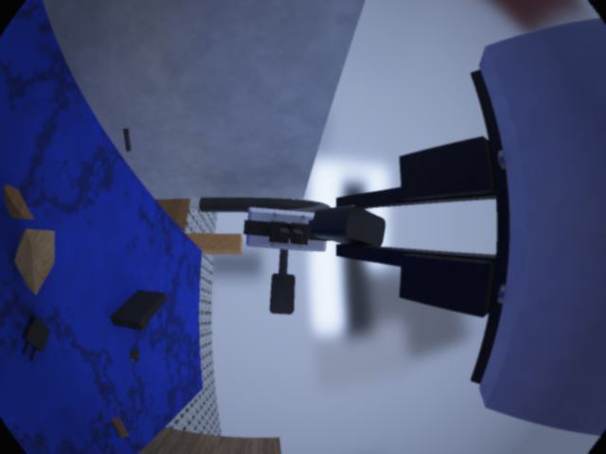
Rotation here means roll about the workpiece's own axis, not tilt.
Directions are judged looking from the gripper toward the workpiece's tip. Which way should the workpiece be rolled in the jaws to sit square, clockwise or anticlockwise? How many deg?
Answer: 14° anticlockwise

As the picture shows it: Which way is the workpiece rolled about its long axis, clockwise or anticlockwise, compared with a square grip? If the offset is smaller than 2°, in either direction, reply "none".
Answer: clockwise
